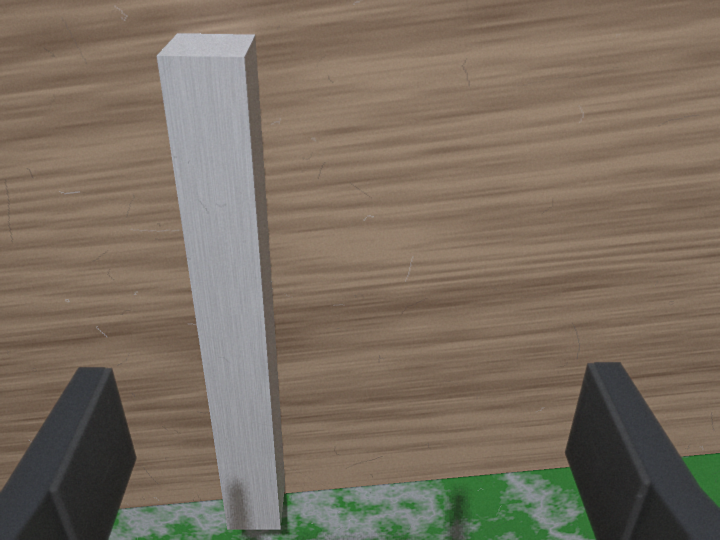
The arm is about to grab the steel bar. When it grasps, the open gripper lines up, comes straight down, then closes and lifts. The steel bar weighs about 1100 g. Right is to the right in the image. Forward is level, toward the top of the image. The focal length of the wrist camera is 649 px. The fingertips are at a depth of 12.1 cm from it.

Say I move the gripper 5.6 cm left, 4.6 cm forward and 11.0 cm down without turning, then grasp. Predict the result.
It swings in the fingers, since they grip too far from its center of mass.
